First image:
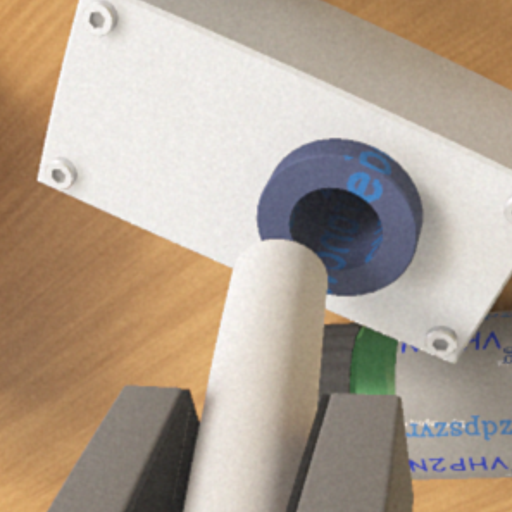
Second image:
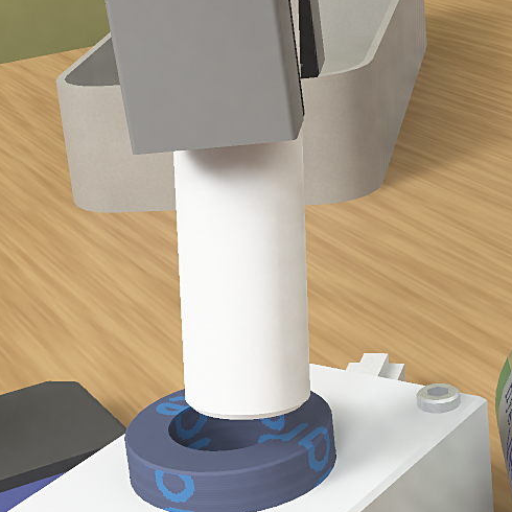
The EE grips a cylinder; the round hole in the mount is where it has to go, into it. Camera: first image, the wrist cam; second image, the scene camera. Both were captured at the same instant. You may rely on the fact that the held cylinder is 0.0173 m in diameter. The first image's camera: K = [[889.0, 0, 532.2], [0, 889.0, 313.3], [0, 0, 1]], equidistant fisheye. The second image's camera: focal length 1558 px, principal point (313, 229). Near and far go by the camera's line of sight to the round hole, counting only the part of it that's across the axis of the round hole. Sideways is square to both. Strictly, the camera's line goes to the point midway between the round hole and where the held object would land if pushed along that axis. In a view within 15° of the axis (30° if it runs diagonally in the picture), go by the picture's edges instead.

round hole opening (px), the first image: (335, 229)
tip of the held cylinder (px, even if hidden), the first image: (280, 276)
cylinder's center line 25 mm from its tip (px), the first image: (265, 370)
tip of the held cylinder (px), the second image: (248, 402)
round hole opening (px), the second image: (228, 422)
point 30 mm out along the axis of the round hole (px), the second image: (204, 229)
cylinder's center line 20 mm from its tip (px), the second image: (242, 260)
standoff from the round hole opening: 7.7 mm
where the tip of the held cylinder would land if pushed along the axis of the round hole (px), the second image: (254, 451)
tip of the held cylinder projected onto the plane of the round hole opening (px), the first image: (291, 252)

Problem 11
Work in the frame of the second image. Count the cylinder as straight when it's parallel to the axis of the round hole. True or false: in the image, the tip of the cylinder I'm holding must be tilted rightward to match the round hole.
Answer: True

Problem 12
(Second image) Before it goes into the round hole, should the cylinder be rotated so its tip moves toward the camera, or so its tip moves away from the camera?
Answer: It should be rotated so its tip moves away from the camera.

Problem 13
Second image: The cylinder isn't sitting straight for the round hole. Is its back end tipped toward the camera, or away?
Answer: Away

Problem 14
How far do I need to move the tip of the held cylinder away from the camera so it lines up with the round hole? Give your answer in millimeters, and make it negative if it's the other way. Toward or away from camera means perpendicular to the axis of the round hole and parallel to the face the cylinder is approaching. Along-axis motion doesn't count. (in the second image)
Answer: 10.0

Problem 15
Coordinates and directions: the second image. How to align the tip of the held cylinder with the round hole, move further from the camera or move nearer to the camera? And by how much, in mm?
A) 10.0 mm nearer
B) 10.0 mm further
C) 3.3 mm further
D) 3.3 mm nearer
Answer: B

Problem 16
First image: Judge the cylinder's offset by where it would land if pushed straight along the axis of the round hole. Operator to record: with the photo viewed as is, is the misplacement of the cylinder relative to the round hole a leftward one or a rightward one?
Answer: Leftward

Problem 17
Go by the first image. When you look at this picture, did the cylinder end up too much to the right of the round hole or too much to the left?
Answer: left
